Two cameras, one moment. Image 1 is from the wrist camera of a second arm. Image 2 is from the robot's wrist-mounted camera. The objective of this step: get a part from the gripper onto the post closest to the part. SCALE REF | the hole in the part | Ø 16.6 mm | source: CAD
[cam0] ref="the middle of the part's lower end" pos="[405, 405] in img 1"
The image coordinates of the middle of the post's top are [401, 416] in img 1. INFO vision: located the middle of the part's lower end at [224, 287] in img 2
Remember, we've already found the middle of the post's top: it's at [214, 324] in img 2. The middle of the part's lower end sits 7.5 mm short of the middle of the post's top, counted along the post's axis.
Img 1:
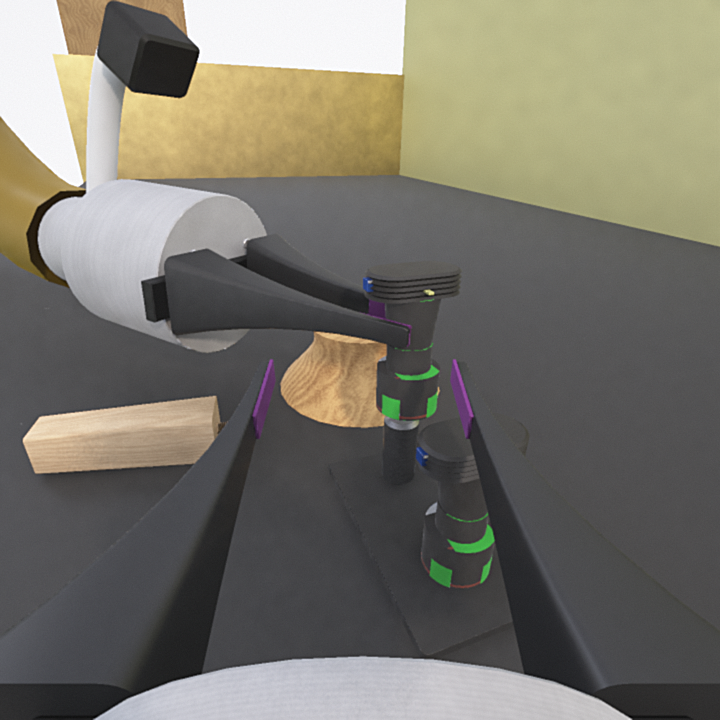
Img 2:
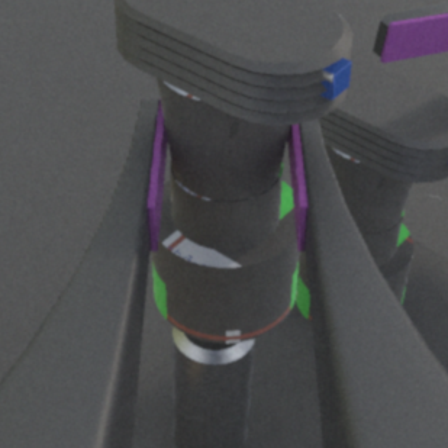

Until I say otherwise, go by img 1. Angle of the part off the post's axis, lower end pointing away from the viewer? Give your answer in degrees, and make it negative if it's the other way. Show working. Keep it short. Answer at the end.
If it were straight, the part would be seen about 58° from end-on
It's seen about 60° from end-on
Its back end leans 60 - 58 = 2° away from the viewer, so its lower end points toward the viewer
Answer: -2
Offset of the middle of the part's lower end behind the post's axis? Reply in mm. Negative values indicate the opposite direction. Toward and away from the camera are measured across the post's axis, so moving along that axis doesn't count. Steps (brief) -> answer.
Img 1: lower end at [405, 405], post at [401, 416]
Img 2: lower end at [224, 287], post at [214, 324]
Let g be the gap along the axis, d the offset away from img 1's camera, and s the offset to the right in img 1
s ≈ 1.4 mm
In img 1 it looks 5.0 mm out along the axis: 0.84 g + 0.55 d = 5.0
In img 2 it looks 1.6 mm across the axis (right is positive): -0.92 d - 0.39 s = 1.6
Solving: g = 7.5 mm, d = -2.3 mm
Answer: -2.3
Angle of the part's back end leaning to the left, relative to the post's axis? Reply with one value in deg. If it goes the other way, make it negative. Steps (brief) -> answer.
Lower end at [405, 405]
50 mm back along its center line: [412, 291]
If it were straight, that would be at [413, 292]
The difference has a component of 1.0 px to the left
At about 2.66 px/mm, that's 1.0 / 2.66 = 0.4 mm
Its back end leans asin(0.4 / 50) = 0° that way
Answer: 0
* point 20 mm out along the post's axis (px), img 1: [404, 376]
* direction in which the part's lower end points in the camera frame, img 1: [-0.01, 0.90, 0.43]
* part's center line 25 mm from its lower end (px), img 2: [226, 183]
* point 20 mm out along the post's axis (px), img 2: [217, 245]
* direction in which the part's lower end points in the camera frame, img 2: [-0.01, 0.81, 0.59]
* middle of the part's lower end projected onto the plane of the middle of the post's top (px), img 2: [223, 315]
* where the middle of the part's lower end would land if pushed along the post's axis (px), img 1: [404, 419]
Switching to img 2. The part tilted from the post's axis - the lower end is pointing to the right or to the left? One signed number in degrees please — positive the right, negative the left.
+1
